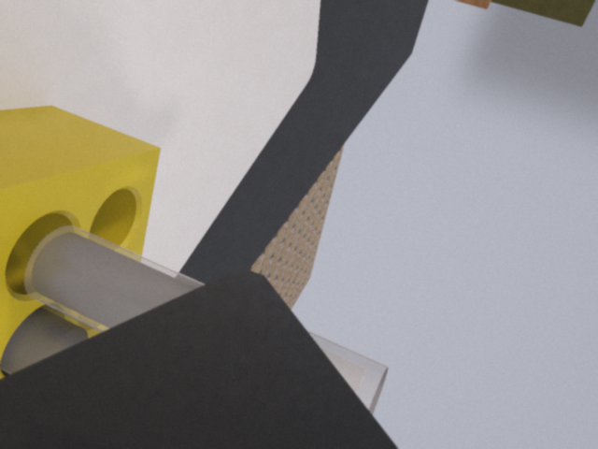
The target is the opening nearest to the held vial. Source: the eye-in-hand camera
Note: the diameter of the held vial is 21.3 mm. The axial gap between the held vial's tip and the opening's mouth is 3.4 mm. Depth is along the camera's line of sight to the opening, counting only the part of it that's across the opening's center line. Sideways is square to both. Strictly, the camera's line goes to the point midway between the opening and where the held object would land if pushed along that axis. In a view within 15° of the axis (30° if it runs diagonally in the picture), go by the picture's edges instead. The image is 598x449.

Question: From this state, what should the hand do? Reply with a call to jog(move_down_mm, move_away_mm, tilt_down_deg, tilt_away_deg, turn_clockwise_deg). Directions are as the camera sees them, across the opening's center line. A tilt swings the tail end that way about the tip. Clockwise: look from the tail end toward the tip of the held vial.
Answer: jog(-0.4, 1.0, 0, 0, 0)
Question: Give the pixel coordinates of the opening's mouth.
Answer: (46, 255)
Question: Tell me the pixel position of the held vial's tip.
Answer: (53, 261)
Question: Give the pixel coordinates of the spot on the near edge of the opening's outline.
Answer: (19, 243)
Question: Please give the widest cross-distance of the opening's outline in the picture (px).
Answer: 92 px
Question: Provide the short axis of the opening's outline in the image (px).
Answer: 54 px
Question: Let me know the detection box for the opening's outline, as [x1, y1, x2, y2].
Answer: [9, 215, 78, 296]
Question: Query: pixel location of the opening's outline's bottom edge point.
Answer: (22, 295)
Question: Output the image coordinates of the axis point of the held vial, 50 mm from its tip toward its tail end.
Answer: (216, 337)
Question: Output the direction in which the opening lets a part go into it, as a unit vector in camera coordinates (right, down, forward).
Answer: [-0.91, -0.36, 0.20]
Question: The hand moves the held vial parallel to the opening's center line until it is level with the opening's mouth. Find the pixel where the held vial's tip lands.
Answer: (43, 256)
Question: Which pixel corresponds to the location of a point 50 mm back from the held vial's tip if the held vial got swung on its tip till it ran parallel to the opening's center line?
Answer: (217, 337)
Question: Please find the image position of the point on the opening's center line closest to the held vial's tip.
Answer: (56, 260)
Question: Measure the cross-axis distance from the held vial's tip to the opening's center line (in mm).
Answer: 1.0 mm
